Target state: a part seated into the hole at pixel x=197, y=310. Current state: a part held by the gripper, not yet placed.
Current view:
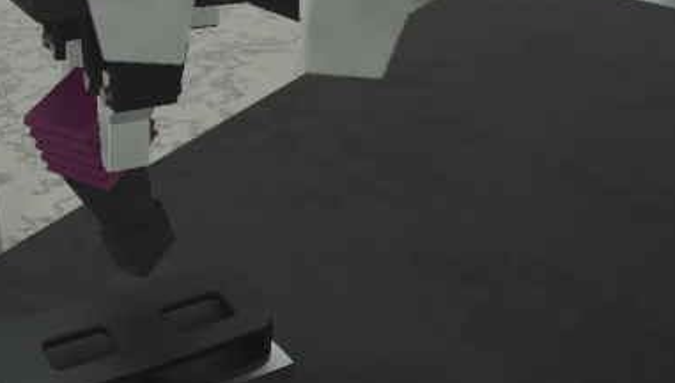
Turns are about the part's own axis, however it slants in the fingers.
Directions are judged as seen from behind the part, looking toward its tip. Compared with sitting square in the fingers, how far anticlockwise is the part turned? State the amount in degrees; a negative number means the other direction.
29
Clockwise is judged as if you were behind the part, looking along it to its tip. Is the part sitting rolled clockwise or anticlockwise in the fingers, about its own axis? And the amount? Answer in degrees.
anticlockwise, 29°
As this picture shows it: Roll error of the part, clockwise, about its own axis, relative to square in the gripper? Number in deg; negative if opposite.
-29
